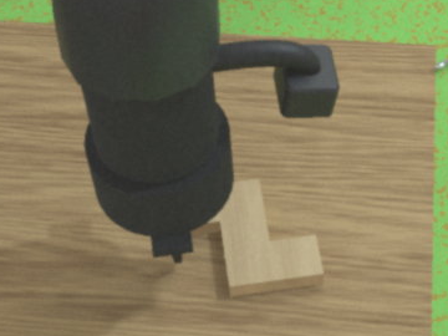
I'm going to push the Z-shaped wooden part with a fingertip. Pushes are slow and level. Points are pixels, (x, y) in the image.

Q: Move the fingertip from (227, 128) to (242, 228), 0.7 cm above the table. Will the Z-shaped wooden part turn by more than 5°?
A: No
